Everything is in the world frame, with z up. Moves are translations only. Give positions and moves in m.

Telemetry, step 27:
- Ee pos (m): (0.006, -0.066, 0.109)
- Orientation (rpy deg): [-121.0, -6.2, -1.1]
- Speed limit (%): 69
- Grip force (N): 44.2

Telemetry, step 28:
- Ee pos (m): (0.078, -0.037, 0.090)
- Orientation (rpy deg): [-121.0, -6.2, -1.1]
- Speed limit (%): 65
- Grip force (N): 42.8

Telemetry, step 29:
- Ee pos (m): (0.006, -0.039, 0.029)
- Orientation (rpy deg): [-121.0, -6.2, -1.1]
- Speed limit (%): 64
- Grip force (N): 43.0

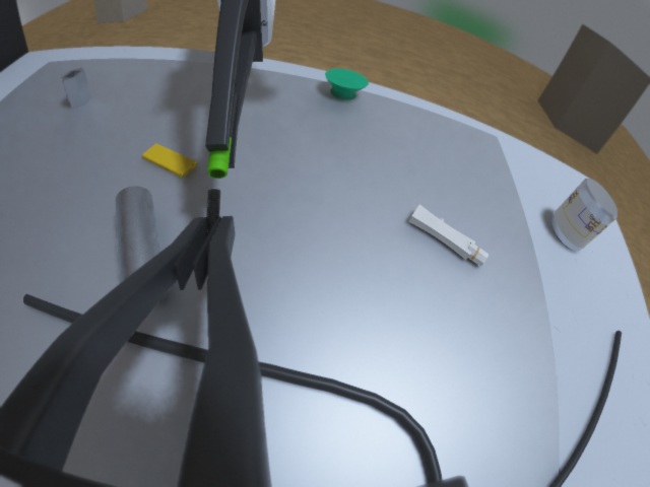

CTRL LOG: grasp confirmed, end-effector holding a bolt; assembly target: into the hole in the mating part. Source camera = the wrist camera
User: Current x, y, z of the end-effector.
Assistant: (0.006, -0.039, 0.029)
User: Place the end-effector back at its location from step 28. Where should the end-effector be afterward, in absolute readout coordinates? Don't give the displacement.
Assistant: (0.078, -0.037, 0.090)
